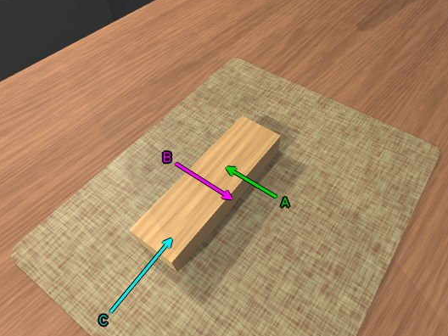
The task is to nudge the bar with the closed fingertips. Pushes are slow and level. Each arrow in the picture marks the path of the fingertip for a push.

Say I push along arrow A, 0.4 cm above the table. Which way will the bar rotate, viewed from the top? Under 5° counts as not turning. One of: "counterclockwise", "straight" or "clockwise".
counterclockwise

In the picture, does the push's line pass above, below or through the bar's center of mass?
Above it

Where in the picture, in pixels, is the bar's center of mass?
(213, 185)

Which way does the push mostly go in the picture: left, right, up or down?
left

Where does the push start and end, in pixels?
From (275, 196) to (227, 168)
